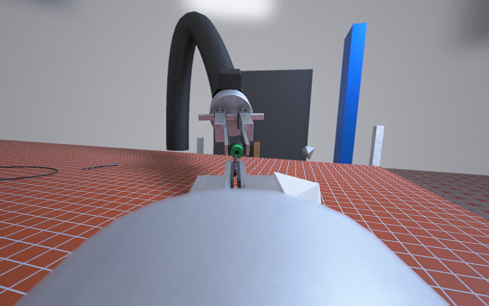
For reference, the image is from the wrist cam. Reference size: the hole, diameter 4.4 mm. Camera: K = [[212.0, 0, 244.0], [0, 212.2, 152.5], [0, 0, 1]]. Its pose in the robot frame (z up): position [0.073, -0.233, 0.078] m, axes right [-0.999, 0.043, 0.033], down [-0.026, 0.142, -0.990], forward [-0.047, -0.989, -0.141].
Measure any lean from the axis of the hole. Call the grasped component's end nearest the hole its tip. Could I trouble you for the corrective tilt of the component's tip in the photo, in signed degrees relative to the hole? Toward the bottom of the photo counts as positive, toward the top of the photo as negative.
+2.0°

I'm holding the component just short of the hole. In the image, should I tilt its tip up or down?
Down

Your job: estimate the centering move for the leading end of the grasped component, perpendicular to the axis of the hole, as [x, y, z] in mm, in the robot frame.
[-1.2, 0.0, 0.1]

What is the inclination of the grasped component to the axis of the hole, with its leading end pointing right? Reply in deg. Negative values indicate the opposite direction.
+0.4

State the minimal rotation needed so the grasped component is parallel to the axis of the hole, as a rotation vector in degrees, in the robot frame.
[2, 0, 0]

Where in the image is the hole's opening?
(237, 152)

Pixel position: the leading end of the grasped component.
(235, 155)

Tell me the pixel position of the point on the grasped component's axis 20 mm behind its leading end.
(235, 162)

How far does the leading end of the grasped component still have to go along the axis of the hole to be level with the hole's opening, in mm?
Unclear from nearly end-on: probably 0 to 14 mm. A look from the side would help.

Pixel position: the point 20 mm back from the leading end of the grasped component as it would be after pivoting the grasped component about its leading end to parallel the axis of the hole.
(235, 161)

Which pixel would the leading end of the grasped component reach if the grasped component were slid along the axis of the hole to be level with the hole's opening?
(235, 152)
